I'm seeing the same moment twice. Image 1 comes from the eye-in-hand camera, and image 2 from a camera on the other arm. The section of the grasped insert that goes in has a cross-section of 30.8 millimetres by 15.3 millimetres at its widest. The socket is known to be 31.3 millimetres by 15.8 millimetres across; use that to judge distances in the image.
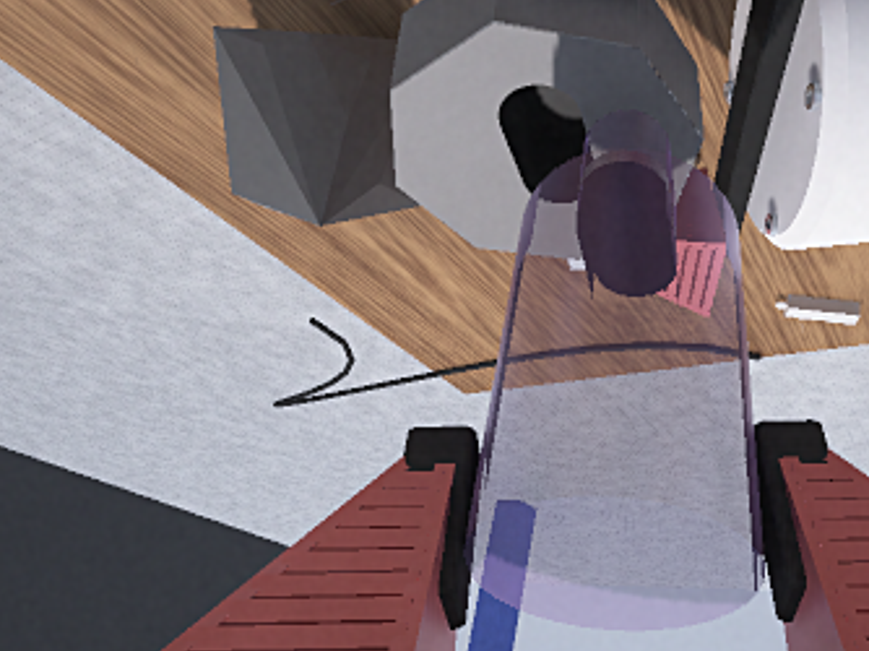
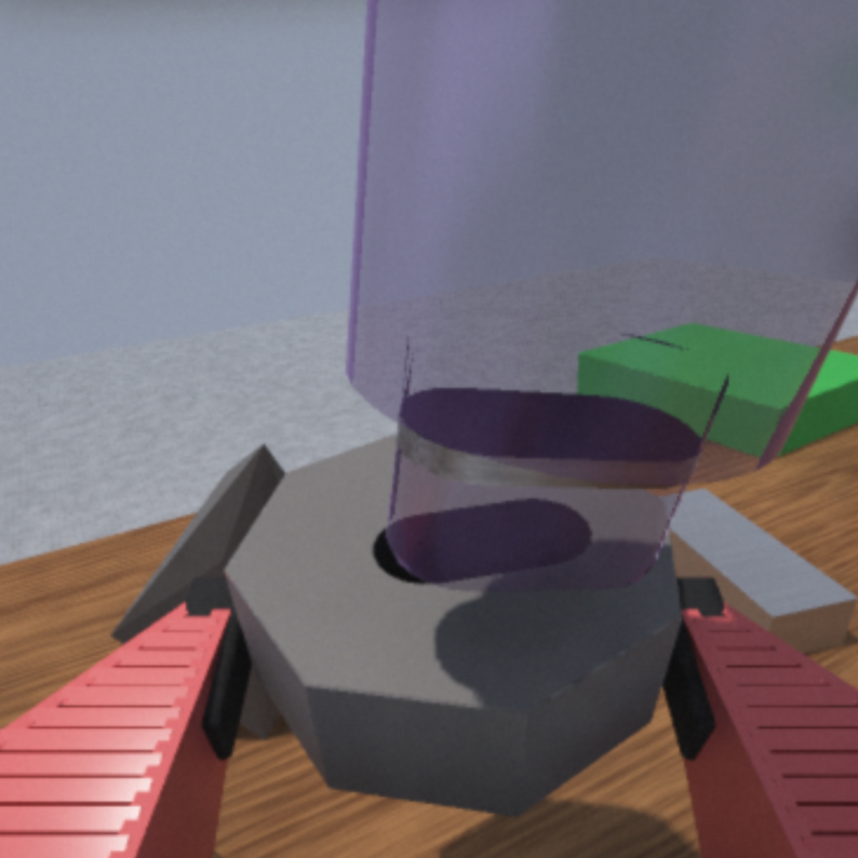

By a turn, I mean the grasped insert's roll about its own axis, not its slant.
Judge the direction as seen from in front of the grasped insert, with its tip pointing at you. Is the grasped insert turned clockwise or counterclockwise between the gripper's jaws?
clockwise
